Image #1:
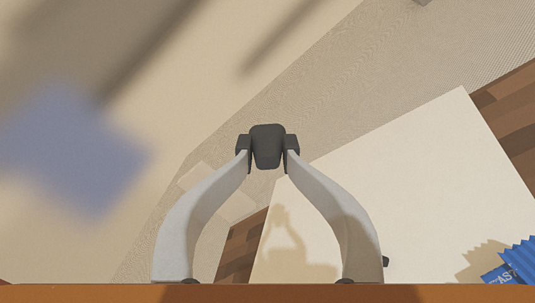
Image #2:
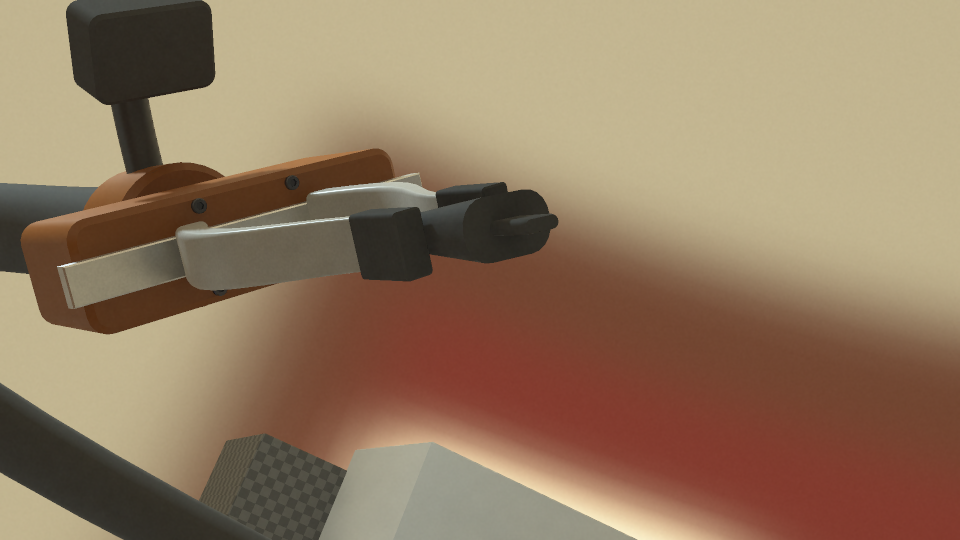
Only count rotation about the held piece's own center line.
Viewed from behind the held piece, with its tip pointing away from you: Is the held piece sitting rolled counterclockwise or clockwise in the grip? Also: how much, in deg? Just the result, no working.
4 degrees counterclockwise
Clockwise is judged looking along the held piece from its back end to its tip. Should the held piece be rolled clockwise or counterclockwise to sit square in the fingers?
Clockwise
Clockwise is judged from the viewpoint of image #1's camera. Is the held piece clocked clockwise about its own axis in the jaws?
No
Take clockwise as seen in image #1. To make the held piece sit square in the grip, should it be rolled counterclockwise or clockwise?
Clockwise
